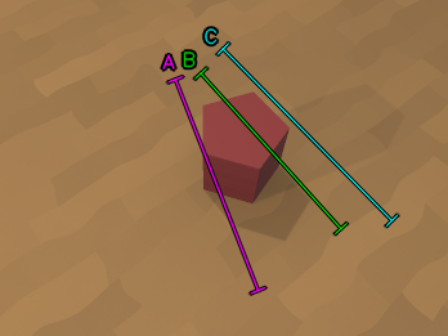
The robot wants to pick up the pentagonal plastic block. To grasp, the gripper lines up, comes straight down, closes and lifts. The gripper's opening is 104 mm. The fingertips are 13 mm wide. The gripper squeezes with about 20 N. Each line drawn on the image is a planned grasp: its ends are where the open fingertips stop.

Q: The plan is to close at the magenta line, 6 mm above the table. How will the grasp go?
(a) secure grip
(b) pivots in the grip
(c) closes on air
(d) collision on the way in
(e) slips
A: a
